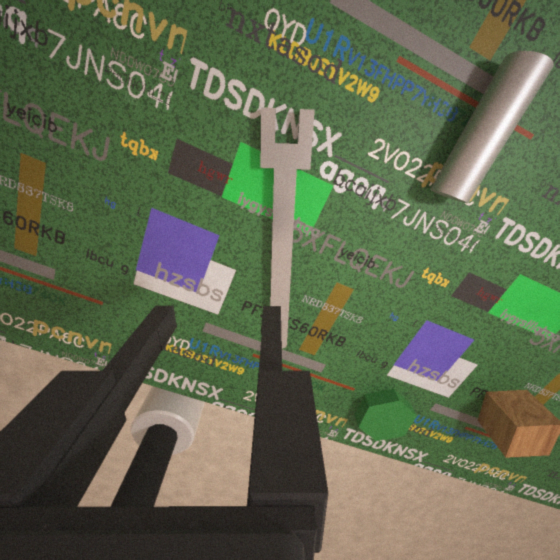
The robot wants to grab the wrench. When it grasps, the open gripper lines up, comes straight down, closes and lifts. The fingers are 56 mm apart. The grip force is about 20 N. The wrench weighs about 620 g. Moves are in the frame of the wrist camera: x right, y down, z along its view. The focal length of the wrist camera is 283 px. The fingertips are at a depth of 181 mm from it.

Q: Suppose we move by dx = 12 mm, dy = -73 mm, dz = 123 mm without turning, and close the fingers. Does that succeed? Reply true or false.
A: false

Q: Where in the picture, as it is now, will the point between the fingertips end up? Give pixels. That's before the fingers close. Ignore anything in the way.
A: (254, 233)
